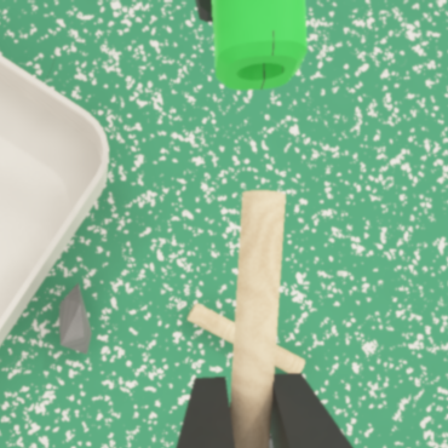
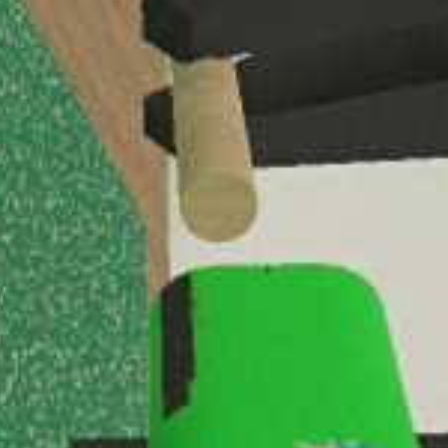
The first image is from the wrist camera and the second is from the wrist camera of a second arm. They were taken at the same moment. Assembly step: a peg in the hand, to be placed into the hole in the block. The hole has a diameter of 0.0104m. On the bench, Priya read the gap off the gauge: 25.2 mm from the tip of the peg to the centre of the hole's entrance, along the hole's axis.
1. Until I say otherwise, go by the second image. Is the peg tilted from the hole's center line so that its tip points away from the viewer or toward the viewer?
toward

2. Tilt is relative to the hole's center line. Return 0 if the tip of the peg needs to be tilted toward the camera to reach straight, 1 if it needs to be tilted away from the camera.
1

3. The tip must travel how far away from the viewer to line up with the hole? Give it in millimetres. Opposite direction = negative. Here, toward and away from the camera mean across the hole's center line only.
0.7
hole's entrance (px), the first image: [260, 72]
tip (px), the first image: [263, 194]
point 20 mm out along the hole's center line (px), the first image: [264, 166]
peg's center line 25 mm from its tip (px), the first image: [257, 304]
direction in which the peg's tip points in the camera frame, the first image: [0.05, -1.00, -0.06]
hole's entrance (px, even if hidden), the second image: [275, 326]
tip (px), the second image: [218, 207]
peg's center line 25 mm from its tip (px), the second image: [210, 131]
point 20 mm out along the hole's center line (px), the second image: [263, 229]
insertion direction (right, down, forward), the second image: [0.01, 0.56, -0.83]
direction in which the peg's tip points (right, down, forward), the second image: [0.01, 0.47, -0.88]
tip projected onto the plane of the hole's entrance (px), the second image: [229, 325]
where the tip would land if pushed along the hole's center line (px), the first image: [259, 79]
